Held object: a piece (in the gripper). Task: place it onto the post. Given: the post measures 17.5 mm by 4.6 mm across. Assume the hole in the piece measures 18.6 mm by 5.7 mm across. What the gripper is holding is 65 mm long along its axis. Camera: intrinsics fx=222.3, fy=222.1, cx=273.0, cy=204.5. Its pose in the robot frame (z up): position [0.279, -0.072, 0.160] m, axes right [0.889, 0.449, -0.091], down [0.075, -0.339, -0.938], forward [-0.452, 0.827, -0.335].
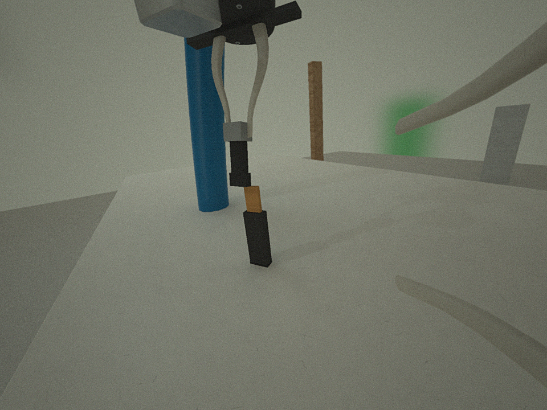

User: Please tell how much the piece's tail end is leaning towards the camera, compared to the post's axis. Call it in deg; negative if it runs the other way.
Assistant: -6
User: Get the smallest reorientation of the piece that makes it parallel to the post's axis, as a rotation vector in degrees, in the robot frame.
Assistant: [8, -1, 0]
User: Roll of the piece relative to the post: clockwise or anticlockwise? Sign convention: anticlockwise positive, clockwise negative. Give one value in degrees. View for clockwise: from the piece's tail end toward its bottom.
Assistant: -2
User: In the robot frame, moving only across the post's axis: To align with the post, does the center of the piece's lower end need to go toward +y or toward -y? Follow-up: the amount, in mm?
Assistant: 7.0 mm +y
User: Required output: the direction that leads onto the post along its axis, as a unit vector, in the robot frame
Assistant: [0.00, 0.00, -1.00]
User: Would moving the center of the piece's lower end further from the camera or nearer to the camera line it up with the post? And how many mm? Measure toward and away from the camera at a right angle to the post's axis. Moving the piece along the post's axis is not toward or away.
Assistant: Can't tell exactly from this view: somewhere between 13.0 mm nearer and 5.0 mm further. I'd look again from closer, or from another side.
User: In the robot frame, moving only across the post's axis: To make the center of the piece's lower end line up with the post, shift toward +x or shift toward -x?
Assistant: +x
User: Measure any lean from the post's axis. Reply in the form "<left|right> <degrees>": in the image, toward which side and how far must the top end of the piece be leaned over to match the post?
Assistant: left 5
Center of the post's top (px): [251, 186]
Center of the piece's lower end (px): [240, 186]
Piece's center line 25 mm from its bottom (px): [239, 162]
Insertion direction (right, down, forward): [0.09, 0.94, 0.34]
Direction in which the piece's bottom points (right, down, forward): [0.01, 0.97, 0.22]
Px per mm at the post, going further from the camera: 0.2
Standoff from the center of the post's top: 1.7 mm
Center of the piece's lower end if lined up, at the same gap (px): [251, 184]
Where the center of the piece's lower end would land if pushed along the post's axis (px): [240, 187]
